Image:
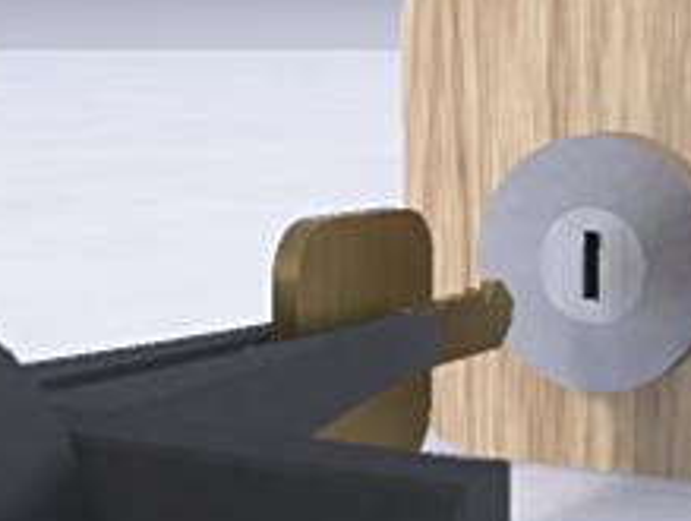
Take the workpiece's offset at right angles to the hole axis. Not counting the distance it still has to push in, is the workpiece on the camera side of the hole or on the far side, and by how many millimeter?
On the far side, 6 mm.

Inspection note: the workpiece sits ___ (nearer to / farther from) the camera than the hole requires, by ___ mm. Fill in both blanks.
Farther from, 6 mm

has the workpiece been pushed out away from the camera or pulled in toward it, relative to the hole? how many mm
pushed out away from the camera, 6 mm

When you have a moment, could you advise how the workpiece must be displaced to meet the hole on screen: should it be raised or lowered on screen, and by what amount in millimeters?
Raised, 2 mm

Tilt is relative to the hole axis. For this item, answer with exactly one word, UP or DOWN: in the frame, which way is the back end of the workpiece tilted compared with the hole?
UP
